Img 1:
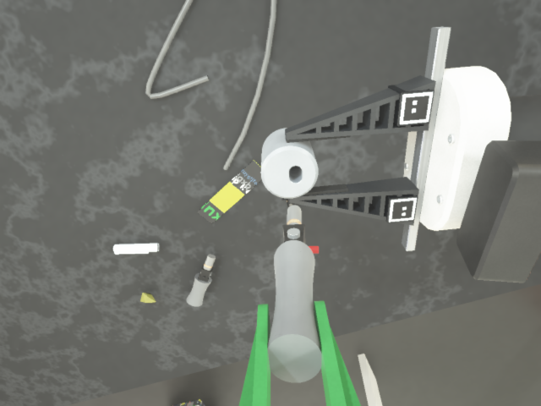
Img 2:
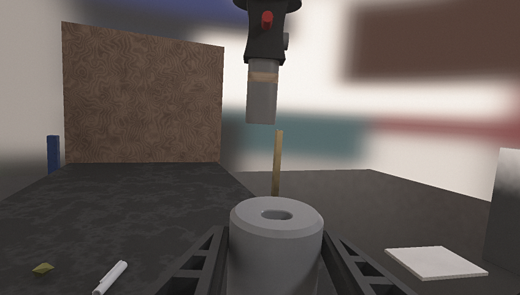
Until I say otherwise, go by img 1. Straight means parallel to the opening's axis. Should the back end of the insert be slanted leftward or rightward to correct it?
It should be slanted rightward.
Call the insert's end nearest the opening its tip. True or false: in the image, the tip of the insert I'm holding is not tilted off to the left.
True
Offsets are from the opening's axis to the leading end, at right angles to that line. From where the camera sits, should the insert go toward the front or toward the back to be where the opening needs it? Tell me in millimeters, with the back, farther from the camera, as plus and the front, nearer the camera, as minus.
-6.6 mm
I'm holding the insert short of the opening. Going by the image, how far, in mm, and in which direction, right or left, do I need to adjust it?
3.5 mm, right
